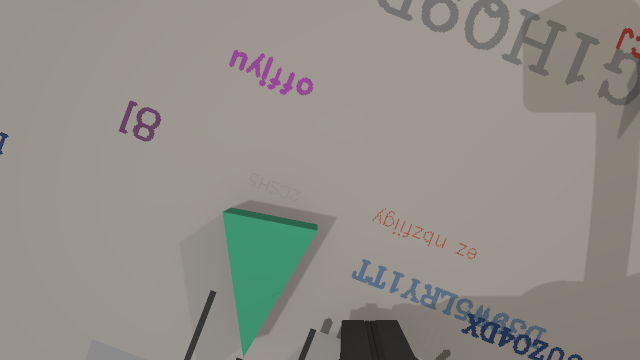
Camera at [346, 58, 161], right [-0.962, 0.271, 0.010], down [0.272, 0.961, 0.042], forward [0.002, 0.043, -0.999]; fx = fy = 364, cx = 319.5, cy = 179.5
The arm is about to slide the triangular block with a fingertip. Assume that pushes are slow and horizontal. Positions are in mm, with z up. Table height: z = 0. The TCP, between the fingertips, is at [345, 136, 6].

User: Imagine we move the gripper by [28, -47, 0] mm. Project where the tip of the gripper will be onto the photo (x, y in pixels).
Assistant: [276, 251]

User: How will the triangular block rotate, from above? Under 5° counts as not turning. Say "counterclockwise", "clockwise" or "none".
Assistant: counterclockwise
